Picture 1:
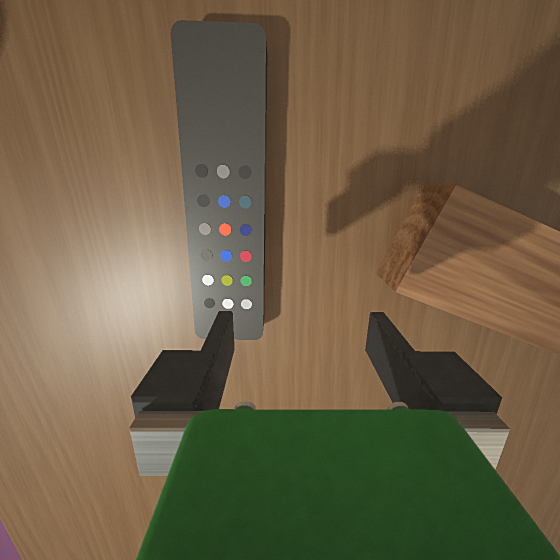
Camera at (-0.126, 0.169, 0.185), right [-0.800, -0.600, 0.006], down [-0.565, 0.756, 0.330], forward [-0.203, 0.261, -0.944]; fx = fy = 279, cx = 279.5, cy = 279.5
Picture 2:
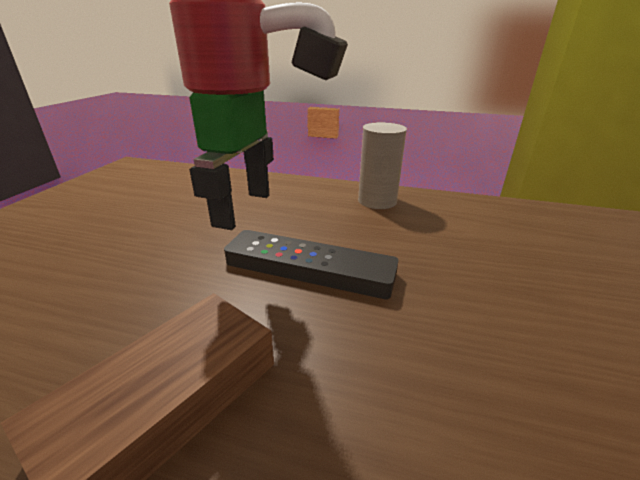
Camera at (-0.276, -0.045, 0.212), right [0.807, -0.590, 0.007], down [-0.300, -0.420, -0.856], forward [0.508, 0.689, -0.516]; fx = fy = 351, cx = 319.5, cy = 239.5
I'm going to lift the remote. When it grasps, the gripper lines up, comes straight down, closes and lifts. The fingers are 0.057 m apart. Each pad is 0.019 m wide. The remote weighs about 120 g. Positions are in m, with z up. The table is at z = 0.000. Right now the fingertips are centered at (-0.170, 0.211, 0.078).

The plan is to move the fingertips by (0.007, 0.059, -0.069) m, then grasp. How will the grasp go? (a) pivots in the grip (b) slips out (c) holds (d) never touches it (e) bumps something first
c

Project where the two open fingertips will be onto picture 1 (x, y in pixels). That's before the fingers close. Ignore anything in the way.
(194, 334) and (274, 335)
